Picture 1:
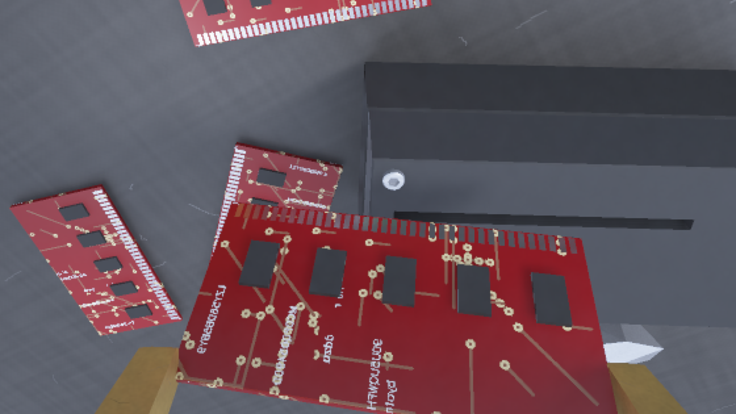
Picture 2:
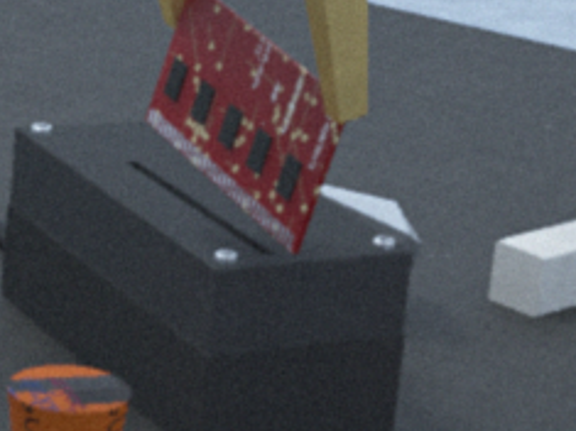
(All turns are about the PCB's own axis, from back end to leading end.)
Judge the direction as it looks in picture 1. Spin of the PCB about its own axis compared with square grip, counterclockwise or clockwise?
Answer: Counterclockwise
